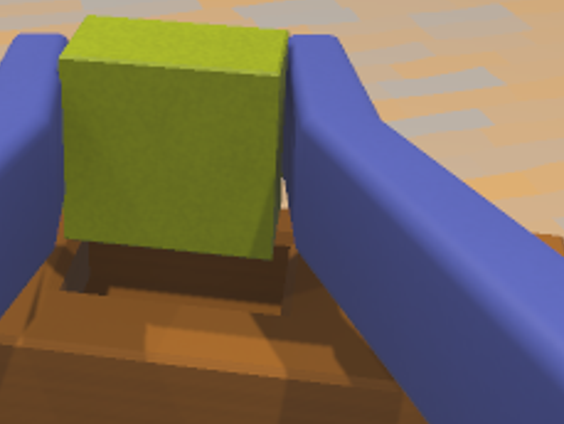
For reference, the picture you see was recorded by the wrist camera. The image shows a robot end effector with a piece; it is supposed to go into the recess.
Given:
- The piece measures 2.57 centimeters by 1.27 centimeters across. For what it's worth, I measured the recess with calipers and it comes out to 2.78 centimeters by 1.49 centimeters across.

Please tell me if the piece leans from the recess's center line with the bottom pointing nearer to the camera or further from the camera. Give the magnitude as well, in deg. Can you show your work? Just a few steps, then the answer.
Bottom at (176, 222)
20 mm back along its center line: (176, 80)
If it were straight, that would be at (177, 80)
The difference has a component of 0.6 px further from the camera
At about 3.75 px/mm, that's 0.6 / 3.75 = 0.2 mm
Its back end leans asin(0.2 / 20) = 1° that way, so its bottom points nearer to the camera
=> Nearer, 1 degree
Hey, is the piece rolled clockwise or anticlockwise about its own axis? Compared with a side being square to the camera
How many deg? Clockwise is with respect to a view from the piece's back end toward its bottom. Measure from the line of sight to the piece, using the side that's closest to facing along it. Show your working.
Across its bottom, its midline runs from (77, 212) to (276, 232)
Square to the camera, that would run from (74, 222) to (276, 222)
So it's rolled about 10° clockwise
=> Clockwise, 10 degrees
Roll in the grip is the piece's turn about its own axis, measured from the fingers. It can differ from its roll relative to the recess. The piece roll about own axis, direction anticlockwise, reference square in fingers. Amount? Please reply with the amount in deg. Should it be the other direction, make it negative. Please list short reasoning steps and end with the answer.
Across its bottom, its midline runs from (77, 212) to (276, 232)
Square in the fingers, that would run from (74, 222) to (276, 222)
So it's rolled about 10° clockwise
=> -10
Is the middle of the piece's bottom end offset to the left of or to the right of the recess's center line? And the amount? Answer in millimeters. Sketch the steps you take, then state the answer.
Bottom at (176, 222), recess at (178, 260)
Gap along the axis ≈ 5.8 mm
Pushed straight in, it lands at (175, 260)
Its miss has a component of 2.7 px to the left
Scale that way ≈ 7.75 px/mm
Offset = 2.7 / 7.75 = 0.3 mm
=> Left, 0.3 mm
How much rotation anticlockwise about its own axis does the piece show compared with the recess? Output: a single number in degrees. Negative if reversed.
0
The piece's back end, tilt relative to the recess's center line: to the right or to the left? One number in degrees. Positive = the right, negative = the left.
0
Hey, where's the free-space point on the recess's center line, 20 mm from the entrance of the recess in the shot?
(179, 122)
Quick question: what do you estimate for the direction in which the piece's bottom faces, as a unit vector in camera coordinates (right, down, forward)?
[-0.02, 0.94, 0.35]
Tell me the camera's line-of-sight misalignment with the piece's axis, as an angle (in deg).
57 degrees
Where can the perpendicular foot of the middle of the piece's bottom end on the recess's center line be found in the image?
(178, 221)
